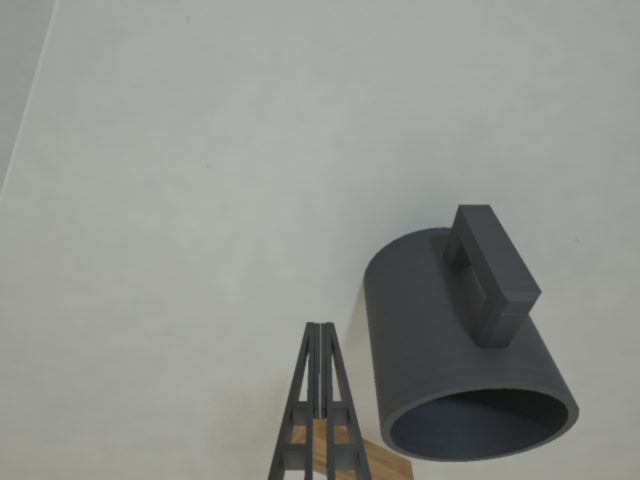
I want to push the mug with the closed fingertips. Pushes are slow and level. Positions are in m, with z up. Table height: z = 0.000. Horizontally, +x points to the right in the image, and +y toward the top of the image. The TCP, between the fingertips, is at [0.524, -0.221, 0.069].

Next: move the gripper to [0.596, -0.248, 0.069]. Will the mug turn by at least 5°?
Yes.
